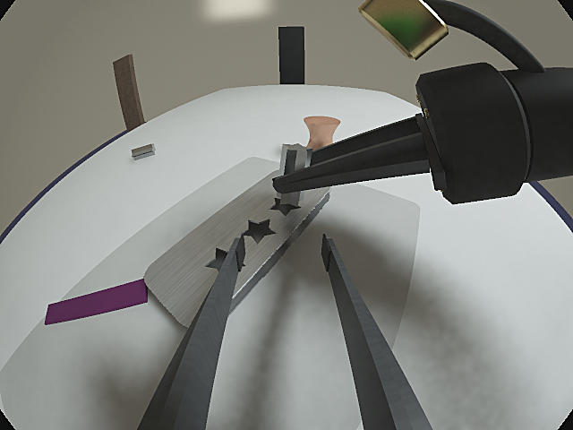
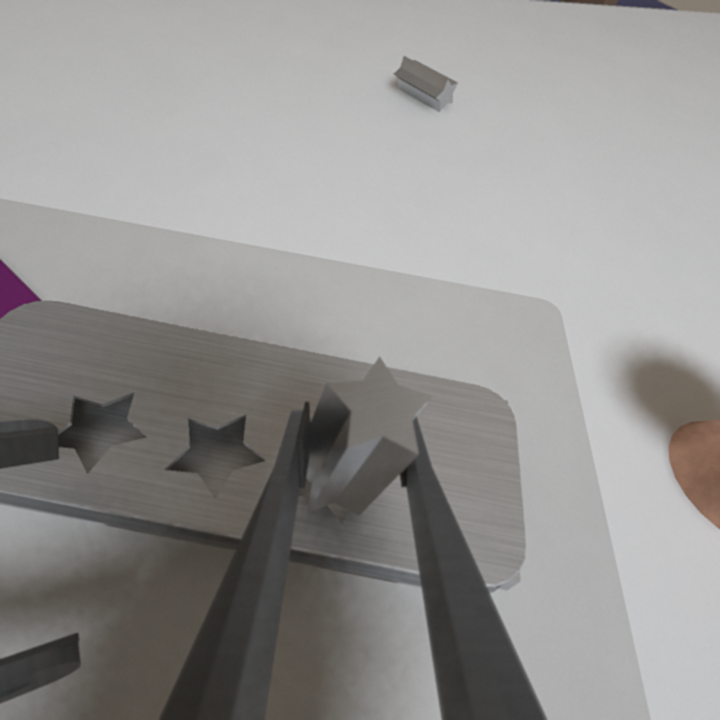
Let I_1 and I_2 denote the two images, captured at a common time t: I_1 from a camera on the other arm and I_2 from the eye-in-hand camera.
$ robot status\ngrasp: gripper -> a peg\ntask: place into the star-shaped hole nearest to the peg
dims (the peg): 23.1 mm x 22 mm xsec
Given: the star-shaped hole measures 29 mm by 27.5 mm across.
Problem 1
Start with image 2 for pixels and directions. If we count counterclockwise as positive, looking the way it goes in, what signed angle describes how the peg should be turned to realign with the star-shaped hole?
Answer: -28°
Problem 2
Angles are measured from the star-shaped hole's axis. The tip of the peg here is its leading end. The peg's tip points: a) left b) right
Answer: a
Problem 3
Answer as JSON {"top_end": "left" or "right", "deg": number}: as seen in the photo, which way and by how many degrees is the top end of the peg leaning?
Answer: {"top_end": "right", "deg": 8}
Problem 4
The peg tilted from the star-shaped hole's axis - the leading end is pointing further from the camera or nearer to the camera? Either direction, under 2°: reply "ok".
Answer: further
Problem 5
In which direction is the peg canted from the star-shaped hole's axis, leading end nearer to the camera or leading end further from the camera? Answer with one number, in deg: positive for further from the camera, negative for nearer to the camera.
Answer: 4
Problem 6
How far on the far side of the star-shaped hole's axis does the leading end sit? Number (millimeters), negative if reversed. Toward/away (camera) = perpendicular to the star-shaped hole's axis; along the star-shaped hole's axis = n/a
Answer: -5
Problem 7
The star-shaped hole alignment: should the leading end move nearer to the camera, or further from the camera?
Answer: further
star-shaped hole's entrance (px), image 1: (284, 205)
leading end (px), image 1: (289, 199)
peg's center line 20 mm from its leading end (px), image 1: (292, 177)
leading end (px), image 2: (334, 478)
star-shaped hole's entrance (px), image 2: (335, 474)
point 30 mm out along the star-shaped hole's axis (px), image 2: (345, 422)
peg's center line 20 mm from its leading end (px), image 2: (351, 452)
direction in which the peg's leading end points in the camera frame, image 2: [-0.26, 0.53, 0.81]
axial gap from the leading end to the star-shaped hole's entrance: 8 mm
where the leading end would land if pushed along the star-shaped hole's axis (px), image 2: (332, 490)
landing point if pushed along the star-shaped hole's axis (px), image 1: (289, 207)
